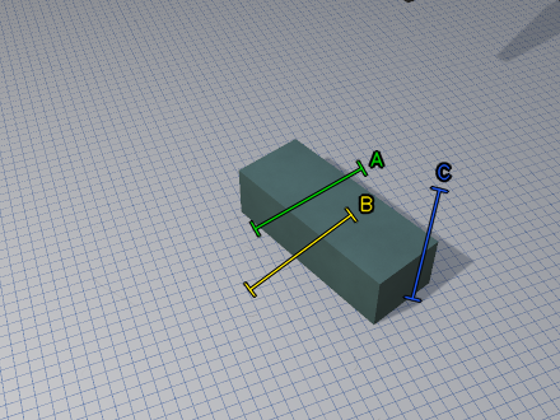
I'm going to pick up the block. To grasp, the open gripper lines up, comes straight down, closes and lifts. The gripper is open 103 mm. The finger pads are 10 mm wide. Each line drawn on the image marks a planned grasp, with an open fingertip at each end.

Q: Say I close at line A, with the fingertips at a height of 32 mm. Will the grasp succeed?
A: Yes.
